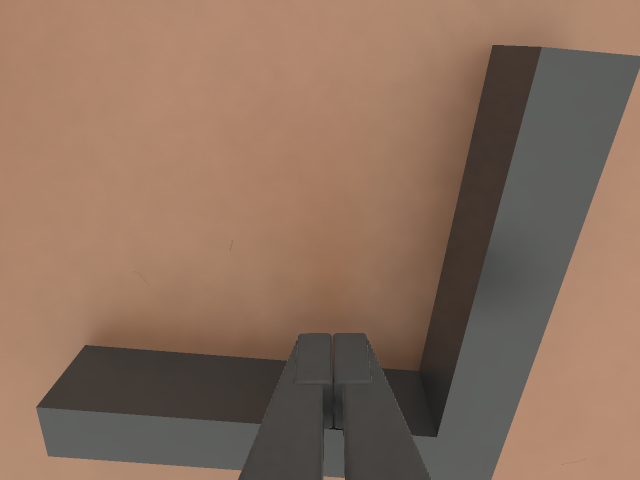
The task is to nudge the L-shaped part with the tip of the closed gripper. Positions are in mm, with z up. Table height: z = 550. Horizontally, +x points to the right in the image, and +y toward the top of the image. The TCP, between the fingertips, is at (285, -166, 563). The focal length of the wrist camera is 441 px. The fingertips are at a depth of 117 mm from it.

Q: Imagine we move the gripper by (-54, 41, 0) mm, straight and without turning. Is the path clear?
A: Yes.

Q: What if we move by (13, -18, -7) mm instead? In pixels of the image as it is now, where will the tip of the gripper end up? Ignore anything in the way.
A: (376, 387)

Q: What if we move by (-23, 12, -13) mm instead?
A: (252, 291)

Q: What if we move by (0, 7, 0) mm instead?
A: (332, 332)

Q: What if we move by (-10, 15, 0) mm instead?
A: (294, 308)
